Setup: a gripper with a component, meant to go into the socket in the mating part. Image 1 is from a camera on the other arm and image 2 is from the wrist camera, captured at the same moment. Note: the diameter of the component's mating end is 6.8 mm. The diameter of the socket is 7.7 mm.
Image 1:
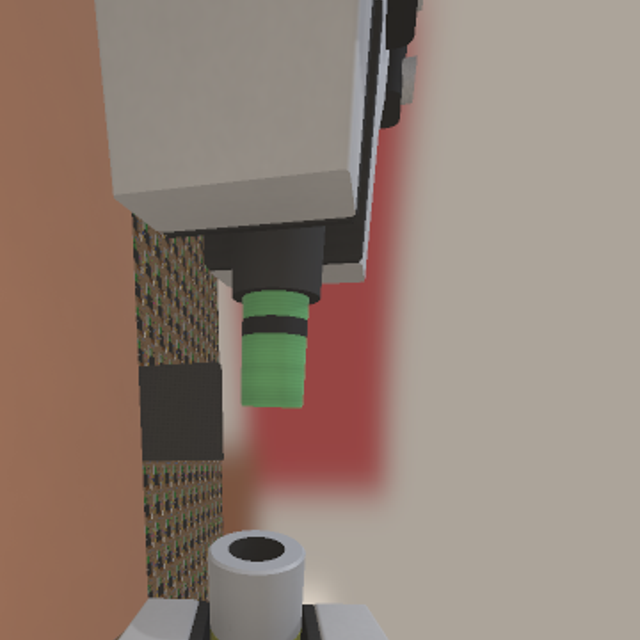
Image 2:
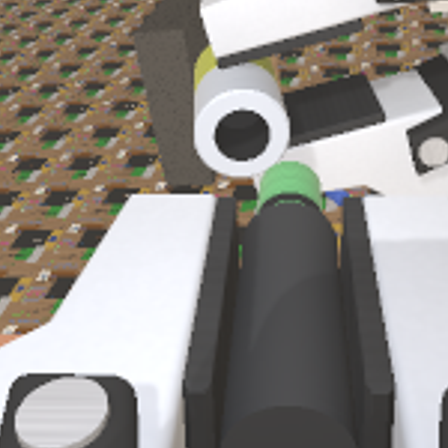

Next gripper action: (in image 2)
Tilt the component's tail end 7 degrees right, pivoting on its leading end. Move the component 4.5 mm left and 2.0 mm away from the camera. Then slide it straight in.
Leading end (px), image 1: (271, 406)
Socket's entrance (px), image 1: (256, 548)
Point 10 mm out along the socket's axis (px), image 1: (257, 477)
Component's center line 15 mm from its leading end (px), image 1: (277, 252)
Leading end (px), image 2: (290, 186)
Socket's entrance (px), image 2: (242, 135)
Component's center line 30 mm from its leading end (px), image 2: (289, 400)
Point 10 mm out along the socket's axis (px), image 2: (247, 170)
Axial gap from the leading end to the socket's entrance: 19.3 mm
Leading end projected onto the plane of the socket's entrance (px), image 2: (272, 116)
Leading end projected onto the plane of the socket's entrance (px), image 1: (267, 565)
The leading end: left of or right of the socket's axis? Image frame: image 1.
Right
